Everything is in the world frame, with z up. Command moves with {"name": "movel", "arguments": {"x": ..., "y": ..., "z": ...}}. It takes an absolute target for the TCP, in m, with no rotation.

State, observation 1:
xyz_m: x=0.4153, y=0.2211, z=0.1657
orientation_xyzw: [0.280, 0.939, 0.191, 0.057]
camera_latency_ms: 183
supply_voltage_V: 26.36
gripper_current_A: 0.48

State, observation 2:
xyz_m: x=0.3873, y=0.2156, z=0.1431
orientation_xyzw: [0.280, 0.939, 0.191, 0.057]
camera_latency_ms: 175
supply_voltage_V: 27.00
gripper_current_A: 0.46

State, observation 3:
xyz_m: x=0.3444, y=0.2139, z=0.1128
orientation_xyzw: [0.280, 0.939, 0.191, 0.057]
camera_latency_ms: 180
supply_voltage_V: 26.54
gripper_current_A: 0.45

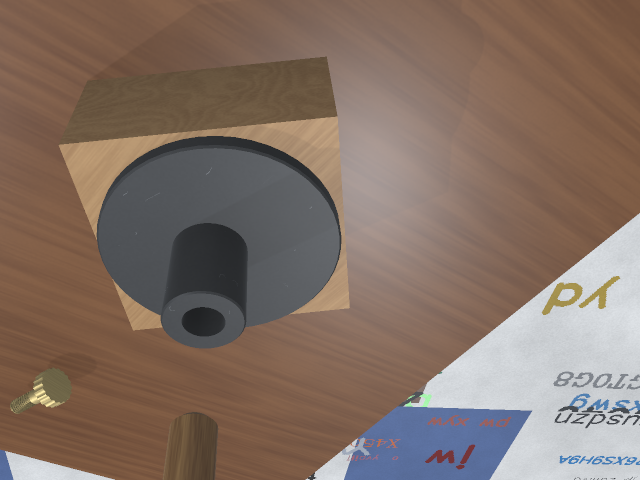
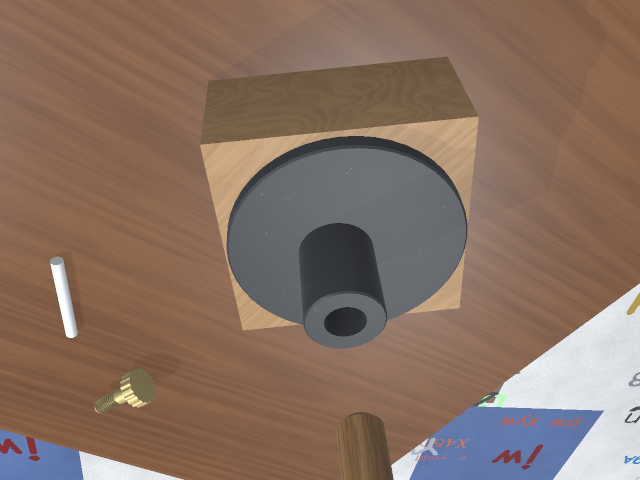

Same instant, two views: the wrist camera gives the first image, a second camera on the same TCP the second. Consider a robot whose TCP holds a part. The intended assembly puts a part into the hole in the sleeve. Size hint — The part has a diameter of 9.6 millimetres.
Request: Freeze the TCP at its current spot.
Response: {"name": "movel", "arguments": {"x": 0.3444, "y": 0.2139, "z": 0.1128}}
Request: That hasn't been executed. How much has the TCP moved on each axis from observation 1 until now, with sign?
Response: x=-0.0709, y=-0.0072, z=-0.0529
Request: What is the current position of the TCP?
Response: x=0.3444, y=0.2139, z=0.1128
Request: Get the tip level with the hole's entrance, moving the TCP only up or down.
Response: {"name": "movel", "arguments": {"x": 0.3444, "y": 0.2139, "z": 0.0858}}
